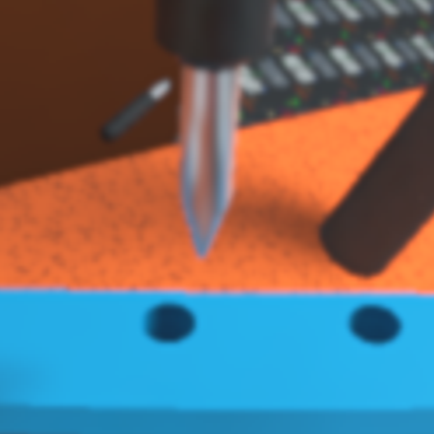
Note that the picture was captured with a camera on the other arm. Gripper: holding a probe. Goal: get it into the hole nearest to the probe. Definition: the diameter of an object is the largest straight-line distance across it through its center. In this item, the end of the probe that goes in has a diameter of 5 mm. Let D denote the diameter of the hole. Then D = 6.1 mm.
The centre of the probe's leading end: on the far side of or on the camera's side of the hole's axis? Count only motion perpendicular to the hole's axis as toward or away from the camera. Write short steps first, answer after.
Tip at [201, 255], hole at [168, 322]
Gap along the axis ≈ 13.1 mm
Pushed straight in, it lands at [201, 343]
Its miss has a component of 21.5 px towards the camera
Scale that way ≈ 6.78 px/mm
Offset = 21.5 / 6.78 = 3.2 mm
=> camera's side

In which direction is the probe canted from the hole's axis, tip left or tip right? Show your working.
Tip at [201, 255]
20 mm back along its center line: [211, 75]
If it were straight, that would be at [203, 85]
The difference has a component of 8.0 px right
At about 11.61 px/mm, that's 8.0 / 11.61 = 0.7 mm
Its back end leans asin(0.7 / 20) = 2° that way, so its tip points left
=> left

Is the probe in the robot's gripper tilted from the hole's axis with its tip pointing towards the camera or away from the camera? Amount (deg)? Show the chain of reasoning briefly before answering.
Tip at [201, 255]
20 mm back along its center line: [211, 75]
If it were straight, that would be at [203, 85]
The difference has a component of 10.4 px away from the camera
At about 6.28 px/mm, that's 10.4 / 6.28 = 1.7 mm
Its back end leans asin(1.7 / 20) = 5° that way, so its tip points towards the camera
=> 5° towards
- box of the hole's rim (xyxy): [140, 302, 196, 343]
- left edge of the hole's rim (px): [140, 322]
